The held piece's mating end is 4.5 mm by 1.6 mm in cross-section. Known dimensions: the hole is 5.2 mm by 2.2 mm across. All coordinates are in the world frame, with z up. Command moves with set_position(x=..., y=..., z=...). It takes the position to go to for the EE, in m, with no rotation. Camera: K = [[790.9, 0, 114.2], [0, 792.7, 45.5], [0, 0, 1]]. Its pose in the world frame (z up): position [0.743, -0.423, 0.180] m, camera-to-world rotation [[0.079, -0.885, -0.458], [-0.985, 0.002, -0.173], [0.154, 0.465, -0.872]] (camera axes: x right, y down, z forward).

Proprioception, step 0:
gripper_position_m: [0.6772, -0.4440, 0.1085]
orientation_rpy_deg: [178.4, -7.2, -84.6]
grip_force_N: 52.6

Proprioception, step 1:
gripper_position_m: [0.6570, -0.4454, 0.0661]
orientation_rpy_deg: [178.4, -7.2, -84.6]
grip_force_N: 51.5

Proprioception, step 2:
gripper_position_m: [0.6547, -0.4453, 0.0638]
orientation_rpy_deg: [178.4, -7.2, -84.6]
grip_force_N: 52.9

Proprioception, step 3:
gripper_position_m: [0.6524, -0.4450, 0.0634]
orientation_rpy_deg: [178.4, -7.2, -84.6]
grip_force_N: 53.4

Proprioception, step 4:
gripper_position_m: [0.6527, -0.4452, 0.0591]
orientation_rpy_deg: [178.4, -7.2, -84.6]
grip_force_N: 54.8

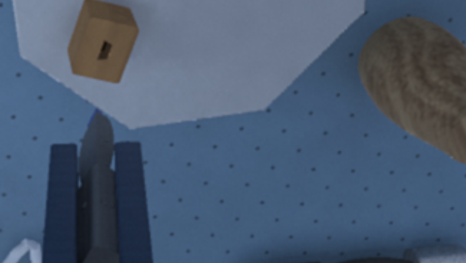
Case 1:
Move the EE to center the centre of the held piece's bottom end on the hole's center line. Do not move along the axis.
set_position(x=0.6576, y=-0.4496, z=0.0591)
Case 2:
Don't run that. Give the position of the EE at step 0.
[0.6772, -0.4440, 0.1085]
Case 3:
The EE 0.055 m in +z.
set_position(x=0.6527, y=-0.4452, z=0.1141)
